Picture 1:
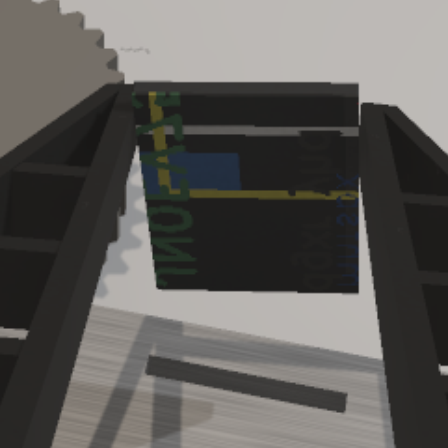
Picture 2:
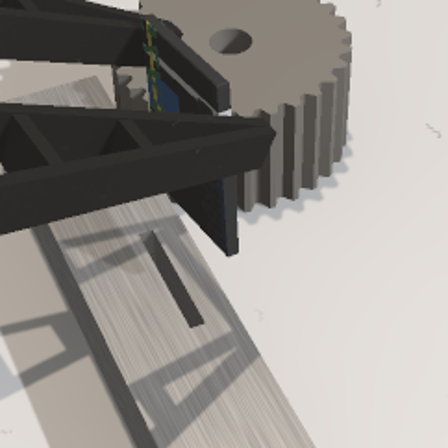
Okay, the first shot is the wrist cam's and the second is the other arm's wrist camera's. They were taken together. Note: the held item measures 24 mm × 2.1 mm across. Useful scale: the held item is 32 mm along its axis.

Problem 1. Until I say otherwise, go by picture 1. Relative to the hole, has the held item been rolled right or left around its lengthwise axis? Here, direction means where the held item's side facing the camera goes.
Right

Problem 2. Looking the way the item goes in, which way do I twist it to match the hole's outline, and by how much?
Clockwise, 7°

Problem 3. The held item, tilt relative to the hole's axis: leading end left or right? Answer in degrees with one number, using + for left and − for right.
-6

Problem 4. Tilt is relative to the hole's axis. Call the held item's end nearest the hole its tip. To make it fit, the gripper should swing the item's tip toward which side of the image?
Left

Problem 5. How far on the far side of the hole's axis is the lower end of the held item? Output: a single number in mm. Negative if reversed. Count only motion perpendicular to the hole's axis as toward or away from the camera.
5.5

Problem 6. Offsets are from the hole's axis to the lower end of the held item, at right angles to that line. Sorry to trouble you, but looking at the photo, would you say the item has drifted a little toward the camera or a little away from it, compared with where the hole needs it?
away
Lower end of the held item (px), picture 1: (257, 285)
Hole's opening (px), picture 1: (245, 383)
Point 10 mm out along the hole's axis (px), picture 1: (249, 333)
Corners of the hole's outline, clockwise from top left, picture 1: (149, 354), (347, 393), (344, 413), (143, 374)
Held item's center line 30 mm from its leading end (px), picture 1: (245, 101)
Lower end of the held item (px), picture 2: (197, 217)
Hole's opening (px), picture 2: (170, 277)
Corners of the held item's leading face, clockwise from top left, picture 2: (158, 184), (169, 180), (239, 253), (227, 258)
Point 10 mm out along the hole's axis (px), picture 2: (167, 235)
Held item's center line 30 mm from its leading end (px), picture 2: (184, 59)
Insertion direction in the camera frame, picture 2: [0.04, 0.63, 0.78]
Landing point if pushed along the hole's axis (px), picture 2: (200, 267)
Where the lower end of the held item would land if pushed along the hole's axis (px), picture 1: (252, 345)

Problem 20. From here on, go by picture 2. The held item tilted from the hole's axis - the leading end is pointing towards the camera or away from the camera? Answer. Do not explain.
Towards

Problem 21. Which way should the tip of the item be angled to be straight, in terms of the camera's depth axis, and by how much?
Away from the camera, 6°
